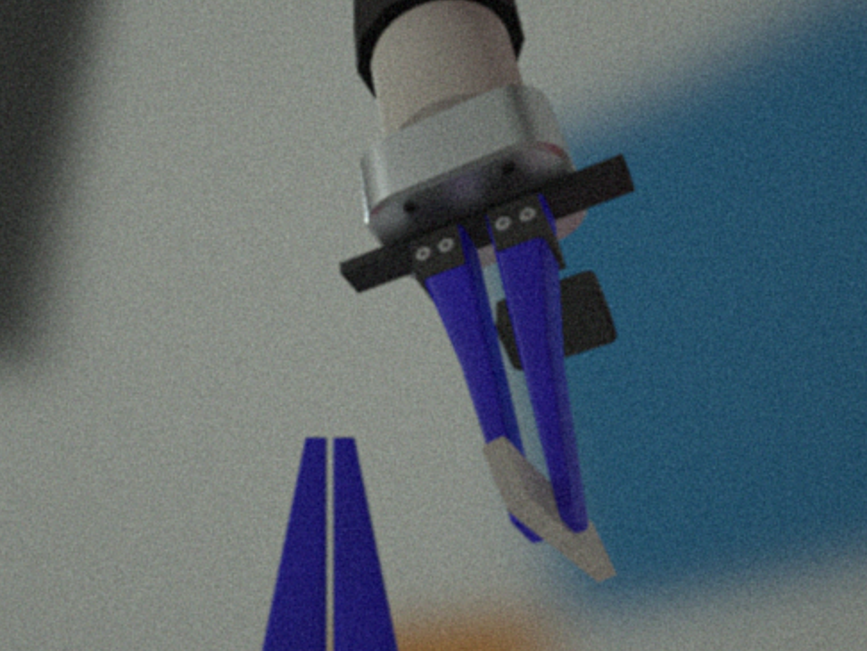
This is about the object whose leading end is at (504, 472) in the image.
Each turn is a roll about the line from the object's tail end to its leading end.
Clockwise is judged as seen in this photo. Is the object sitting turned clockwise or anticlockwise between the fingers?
anticlockwise
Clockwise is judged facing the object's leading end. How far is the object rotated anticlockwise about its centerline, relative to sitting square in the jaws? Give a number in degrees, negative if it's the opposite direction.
+9.9
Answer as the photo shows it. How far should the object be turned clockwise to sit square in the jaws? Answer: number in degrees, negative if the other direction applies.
+9.9
